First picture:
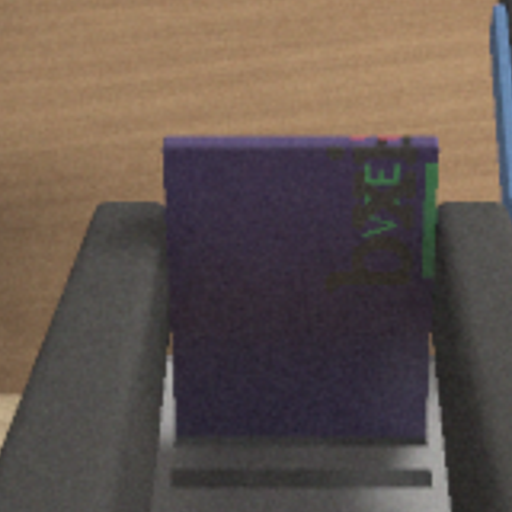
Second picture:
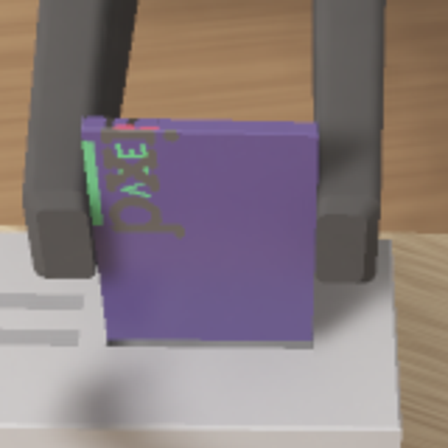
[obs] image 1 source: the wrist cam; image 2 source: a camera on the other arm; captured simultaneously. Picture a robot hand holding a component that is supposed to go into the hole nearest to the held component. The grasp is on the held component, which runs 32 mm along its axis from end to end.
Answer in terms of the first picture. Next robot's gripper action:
It's lined up and straight, so push it straight in.
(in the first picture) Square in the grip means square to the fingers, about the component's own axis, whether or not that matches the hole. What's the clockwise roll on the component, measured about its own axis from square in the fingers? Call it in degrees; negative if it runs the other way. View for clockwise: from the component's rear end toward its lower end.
0.0
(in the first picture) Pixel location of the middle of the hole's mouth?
(300, 437)
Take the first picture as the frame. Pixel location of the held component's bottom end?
(300, 430)
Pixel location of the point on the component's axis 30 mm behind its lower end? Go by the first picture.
(300, 160)
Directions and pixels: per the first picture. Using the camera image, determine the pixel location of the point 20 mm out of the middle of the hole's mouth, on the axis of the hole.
(300, 264)
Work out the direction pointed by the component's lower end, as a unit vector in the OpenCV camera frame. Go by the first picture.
[0.00, 0.90, 0.43]
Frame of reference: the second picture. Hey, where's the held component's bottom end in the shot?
(210, 334)
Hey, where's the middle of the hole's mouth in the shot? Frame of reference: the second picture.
(210, 339)
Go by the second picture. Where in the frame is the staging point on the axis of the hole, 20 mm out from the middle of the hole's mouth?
(205, 216)
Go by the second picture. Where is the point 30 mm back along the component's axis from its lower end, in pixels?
(201, 140)
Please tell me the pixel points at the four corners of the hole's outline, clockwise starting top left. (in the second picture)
(107, 330), (313, 332), (313, 349), (105, 346)
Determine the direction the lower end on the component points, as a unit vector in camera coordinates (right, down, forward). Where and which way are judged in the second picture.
[-0.06, 0.66, 0.75]
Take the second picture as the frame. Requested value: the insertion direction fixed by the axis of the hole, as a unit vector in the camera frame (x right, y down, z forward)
[-0.06, 0.66, 0.75]
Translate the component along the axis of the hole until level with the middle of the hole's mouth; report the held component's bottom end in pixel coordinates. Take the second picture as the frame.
(210, 339)
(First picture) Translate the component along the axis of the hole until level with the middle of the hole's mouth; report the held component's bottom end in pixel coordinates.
(300, 437)
